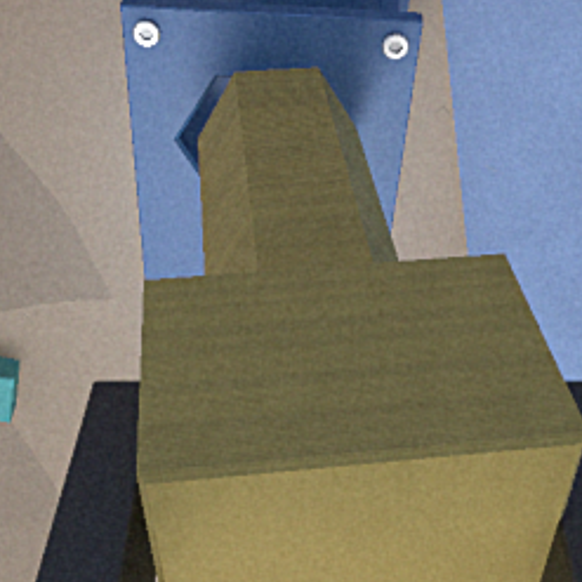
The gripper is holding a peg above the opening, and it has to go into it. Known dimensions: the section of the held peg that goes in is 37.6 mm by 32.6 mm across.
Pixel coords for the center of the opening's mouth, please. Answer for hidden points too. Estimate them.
(258, 143)
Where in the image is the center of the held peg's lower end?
(278, 134)
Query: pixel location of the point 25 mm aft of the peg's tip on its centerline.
(288, 192)
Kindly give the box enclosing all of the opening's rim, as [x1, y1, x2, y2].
[182, 79, 334, 201]
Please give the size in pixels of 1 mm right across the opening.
4.2
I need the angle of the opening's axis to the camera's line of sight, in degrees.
33
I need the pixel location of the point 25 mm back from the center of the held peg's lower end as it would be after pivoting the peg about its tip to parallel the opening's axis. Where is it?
(275, 196)
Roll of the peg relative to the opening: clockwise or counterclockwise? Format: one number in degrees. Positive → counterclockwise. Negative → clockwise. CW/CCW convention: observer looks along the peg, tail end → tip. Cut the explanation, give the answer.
3
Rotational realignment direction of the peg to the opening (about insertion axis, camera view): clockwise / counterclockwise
clockwise
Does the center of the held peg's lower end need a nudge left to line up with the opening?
Yes
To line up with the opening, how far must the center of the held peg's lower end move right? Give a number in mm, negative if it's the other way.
-4.5
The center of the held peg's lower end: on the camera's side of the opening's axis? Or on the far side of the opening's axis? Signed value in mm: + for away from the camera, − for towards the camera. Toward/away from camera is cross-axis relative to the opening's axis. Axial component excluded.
-4.5
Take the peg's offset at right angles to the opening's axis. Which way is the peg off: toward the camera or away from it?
Toward the camera, 4.5 mm.
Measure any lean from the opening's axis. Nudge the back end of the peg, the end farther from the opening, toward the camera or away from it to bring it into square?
Away from it
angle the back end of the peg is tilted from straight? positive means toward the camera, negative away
+3°
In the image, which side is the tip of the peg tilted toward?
Left
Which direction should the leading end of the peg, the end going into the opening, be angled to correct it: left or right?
right
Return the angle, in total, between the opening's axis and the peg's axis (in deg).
7
